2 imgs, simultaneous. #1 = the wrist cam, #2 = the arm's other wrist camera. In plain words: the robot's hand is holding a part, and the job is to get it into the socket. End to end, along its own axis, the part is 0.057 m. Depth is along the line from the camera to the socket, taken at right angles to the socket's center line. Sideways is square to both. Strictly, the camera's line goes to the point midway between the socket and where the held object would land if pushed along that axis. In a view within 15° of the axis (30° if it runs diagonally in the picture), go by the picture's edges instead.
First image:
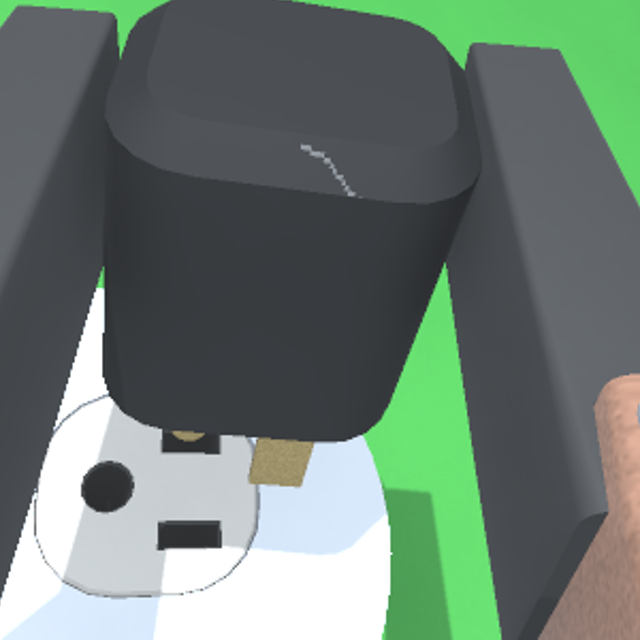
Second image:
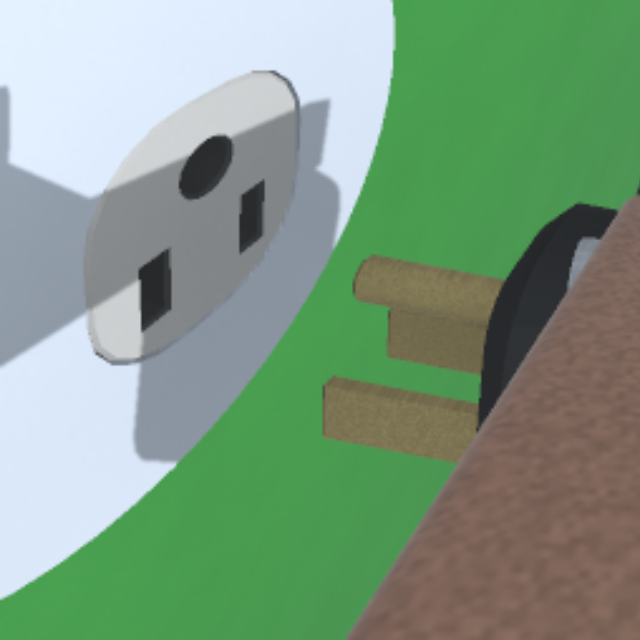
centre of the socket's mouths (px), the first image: (152, 486)
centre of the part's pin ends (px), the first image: (236, 429)
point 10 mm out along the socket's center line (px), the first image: (165, 455)
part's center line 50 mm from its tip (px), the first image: (296, 123)
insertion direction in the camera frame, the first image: [-0.33, 0.68, 0.65]
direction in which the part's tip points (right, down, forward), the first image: [-0.20, 0.76, 0.62]
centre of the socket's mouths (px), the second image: (206, 212)
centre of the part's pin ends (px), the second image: (360, 324)
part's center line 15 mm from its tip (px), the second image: (500, 351)
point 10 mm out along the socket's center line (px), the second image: (296, 246)
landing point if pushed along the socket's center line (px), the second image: (207, 267)
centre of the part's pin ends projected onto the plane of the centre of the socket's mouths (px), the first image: (208, 485)
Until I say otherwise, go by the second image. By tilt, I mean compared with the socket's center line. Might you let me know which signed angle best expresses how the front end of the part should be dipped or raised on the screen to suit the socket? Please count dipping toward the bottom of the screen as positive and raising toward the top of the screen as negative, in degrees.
-9°
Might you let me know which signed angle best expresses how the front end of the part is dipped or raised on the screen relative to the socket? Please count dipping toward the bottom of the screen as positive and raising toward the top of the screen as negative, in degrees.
+9°
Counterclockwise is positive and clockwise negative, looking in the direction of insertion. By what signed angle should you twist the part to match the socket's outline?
+8°
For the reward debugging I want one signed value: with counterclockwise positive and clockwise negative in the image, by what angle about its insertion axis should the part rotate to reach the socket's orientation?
8°
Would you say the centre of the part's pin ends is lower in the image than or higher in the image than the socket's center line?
lower
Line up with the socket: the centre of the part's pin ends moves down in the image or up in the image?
up
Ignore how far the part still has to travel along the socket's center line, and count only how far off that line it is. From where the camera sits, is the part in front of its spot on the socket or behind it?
behind
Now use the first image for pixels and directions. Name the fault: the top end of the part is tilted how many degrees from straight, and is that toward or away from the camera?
2 degrees away from the camera
